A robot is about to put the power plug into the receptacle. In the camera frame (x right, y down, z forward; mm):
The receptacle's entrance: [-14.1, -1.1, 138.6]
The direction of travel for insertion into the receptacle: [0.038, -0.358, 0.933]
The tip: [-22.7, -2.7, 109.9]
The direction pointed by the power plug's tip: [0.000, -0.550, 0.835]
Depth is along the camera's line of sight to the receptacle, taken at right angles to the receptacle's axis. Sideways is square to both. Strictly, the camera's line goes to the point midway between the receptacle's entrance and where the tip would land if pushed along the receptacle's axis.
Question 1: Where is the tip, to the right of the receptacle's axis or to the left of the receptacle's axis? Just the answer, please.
left
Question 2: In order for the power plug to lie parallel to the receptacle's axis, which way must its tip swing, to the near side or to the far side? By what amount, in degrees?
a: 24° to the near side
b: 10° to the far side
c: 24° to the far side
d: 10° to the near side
b
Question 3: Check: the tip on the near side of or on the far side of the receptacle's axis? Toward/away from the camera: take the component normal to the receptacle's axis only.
near side
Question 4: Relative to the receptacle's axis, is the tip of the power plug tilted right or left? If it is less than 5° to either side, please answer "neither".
left
